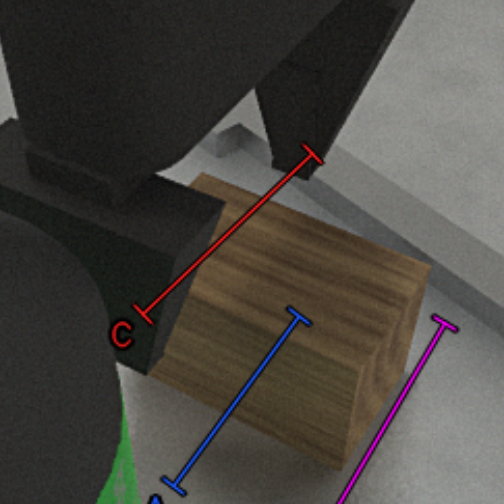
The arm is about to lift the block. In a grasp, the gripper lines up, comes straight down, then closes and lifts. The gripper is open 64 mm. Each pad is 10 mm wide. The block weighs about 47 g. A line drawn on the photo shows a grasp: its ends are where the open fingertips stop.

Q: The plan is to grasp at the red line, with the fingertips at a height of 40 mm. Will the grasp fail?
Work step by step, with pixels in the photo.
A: Open fingertips: [142, 314] and [312, 153]
Way in: clear.
Between the pads: nothing. They close 3 mm short of it.
Answer: Yes
